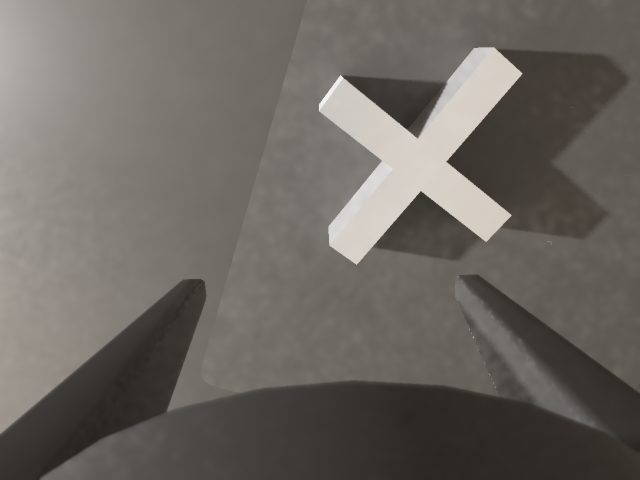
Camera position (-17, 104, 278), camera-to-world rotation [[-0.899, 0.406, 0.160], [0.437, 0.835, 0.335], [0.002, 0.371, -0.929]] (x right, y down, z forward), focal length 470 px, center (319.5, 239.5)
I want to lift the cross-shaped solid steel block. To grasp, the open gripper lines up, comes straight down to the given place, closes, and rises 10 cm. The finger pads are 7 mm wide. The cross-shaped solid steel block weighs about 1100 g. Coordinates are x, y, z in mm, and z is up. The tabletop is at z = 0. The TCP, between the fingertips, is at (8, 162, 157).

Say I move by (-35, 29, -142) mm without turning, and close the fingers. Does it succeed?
No.

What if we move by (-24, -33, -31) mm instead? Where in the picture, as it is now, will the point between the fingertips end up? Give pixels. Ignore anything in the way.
(352, 128)

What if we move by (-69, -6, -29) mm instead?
(514, 146)

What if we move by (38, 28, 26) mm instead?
(250, 469)

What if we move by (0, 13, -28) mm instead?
(344, 280)
